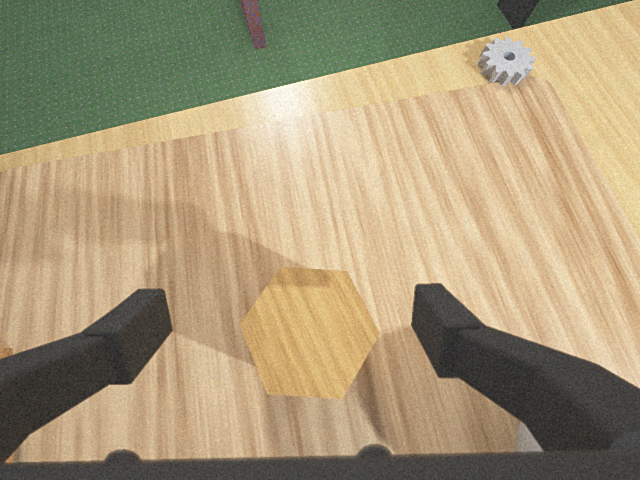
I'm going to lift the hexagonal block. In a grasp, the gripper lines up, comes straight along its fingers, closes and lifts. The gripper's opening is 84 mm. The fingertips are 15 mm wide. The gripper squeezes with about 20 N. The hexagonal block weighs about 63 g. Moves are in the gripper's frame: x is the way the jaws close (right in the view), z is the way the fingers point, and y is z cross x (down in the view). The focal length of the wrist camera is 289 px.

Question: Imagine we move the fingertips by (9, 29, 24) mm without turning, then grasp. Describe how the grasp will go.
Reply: It's held firmly, and lifts cleanly.

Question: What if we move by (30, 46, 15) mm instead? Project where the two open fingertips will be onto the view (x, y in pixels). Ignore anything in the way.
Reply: (271, 379) and (460, 376)

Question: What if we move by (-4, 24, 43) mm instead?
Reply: (210, 305) and (373, 302)

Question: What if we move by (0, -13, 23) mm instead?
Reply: (191, 251) and (397, 248)

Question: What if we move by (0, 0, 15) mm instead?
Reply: (188, 289) and (400, 285)
